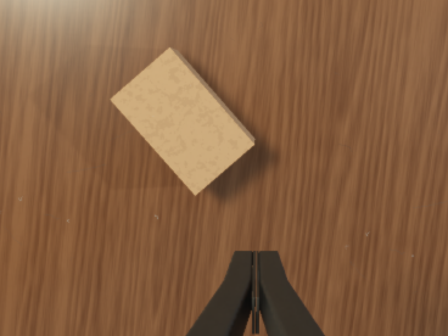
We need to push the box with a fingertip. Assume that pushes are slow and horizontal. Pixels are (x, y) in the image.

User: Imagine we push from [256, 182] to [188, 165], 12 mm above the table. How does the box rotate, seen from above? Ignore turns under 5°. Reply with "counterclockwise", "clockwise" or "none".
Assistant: clockwise
